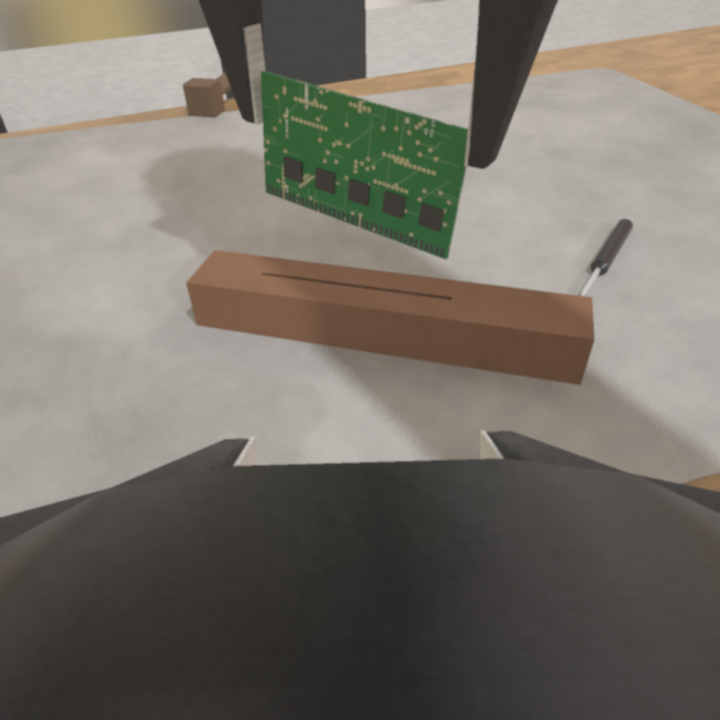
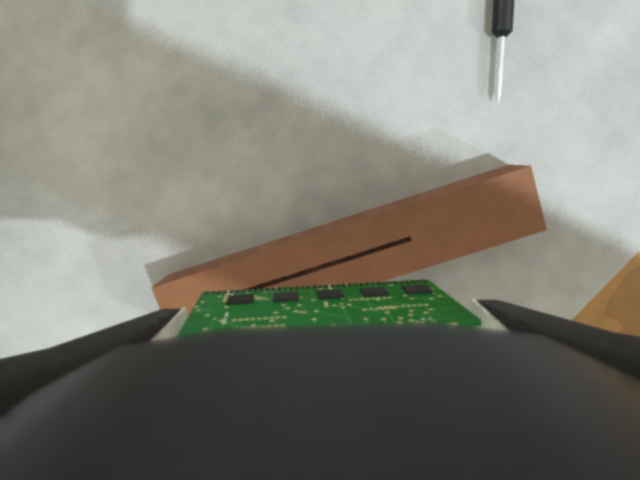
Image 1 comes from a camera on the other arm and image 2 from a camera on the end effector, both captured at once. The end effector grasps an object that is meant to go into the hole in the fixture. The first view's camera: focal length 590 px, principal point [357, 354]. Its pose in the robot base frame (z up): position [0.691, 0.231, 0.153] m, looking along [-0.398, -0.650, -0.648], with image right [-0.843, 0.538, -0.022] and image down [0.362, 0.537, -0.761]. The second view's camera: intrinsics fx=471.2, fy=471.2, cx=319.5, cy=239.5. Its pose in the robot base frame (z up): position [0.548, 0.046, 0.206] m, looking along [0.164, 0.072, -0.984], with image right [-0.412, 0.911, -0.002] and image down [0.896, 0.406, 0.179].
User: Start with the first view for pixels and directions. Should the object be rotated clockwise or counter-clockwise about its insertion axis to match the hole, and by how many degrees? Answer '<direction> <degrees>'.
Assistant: counter-clockwise 16
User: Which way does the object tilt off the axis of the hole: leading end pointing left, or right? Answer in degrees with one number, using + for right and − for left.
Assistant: -5
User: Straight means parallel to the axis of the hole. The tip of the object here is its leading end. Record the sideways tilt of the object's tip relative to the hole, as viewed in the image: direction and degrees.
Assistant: Left, 5°
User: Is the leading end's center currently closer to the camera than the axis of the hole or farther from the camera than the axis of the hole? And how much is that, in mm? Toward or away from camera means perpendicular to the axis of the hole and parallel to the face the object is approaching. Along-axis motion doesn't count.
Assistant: Closer, 0.2 mm
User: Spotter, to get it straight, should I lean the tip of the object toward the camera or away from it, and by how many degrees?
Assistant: Toward the camera, 2°
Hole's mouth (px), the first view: [353, 285]
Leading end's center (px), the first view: [351, 223]
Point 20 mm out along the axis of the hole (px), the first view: [352, 241]
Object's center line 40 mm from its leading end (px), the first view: [358, 113]
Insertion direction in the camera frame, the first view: [0.02, 0.76, 0.65]
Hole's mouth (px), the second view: [317, 268]
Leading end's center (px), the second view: [317, 287]
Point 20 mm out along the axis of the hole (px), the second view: [317, 281]
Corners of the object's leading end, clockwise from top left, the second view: [207, 291], [422, 279], [422, 283], [208, 295]
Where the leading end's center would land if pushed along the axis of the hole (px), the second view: [318, 268]
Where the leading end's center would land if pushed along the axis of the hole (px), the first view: [353, 285]
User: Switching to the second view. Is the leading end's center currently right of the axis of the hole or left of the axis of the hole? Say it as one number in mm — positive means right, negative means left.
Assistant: 0.1
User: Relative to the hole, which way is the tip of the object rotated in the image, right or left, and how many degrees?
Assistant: Left, 5 degrees
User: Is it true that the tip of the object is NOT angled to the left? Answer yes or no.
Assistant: no
